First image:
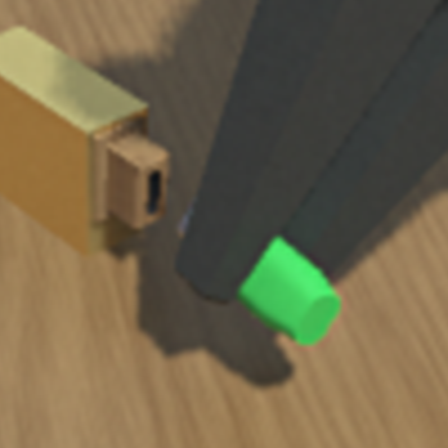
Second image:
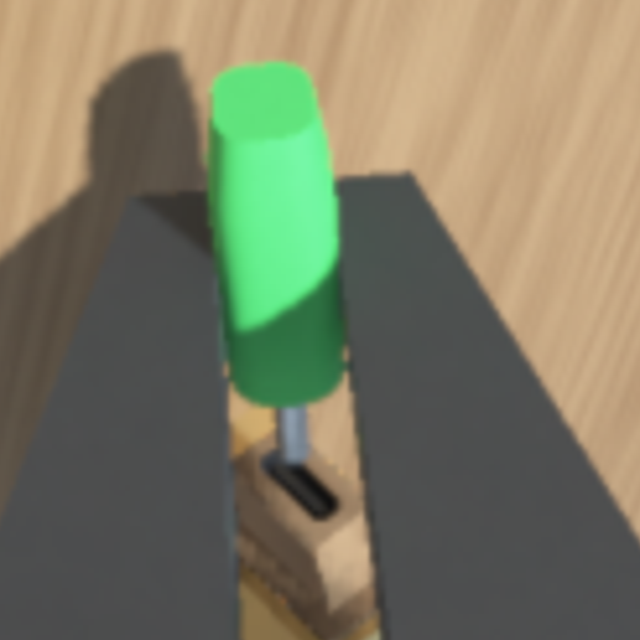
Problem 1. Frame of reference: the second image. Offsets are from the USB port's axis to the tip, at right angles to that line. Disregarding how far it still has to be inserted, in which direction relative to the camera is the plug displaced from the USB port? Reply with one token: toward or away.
toward
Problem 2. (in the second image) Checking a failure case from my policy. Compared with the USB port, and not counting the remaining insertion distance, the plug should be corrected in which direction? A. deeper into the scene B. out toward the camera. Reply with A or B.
A
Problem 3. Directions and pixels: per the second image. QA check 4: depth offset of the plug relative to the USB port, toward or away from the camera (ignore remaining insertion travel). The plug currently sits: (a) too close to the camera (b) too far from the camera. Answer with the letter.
a
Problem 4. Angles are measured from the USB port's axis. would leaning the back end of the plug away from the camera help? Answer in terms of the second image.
no
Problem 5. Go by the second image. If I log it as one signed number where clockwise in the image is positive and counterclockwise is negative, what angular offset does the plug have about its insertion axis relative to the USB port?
33.7°
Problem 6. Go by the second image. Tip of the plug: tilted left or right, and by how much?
Left by 6.4°
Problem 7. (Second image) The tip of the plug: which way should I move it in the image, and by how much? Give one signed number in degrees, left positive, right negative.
-6.4°
